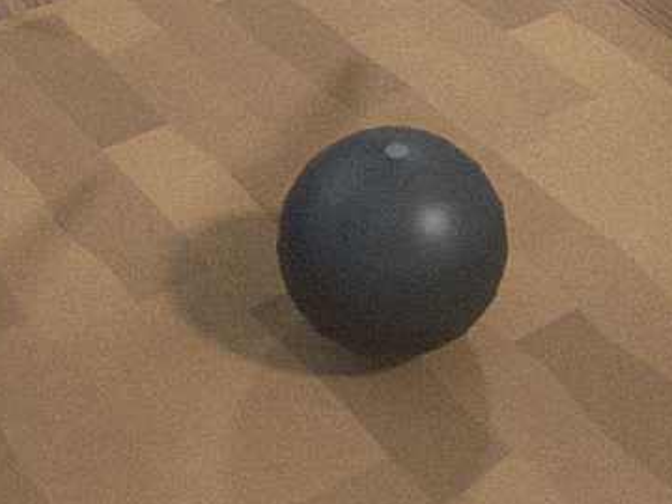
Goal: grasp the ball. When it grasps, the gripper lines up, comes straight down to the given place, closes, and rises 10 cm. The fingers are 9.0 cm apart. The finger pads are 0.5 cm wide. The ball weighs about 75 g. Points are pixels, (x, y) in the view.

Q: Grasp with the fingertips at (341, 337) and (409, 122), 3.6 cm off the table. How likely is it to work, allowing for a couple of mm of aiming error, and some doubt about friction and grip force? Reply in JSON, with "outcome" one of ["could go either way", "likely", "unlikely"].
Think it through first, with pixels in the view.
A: Way in: clear.
The fingers overlap it by 2.6 cm from their tips.
Width at the pads: 5.9 cm
Once gripped, the pads press on it about 15° from head-on.
Weight: about 75 g
Center of mass: (392, 242), 0.5 cm horizontally from the middle of where it's gripped
The pads can hold that.
Answer: {"outcome": "likely"}
